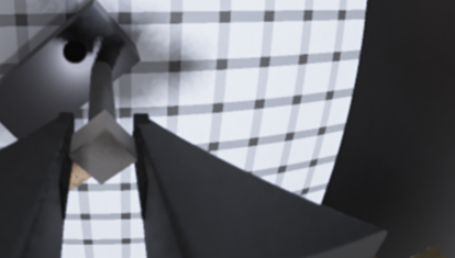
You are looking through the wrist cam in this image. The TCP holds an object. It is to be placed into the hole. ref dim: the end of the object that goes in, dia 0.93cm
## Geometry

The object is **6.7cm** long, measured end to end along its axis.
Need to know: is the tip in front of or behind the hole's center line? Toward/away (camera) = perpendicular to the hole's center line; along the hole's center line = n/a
behind
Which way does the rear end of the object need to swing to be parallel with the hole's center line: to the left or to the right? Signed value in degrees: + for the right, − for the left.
-1
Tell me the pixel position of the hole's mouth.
(74, 52)
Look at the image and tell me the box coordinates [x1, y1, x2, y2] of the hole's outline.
[63, 41, 86, 62]
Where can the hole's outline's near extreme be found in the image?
(76, 41)
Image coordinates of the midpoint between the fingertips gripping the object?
(103, 130)
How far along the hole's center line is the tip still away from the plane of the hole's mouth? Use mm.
0.2 mm
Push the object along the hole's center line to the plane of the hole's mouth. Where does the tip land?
(101, 71)
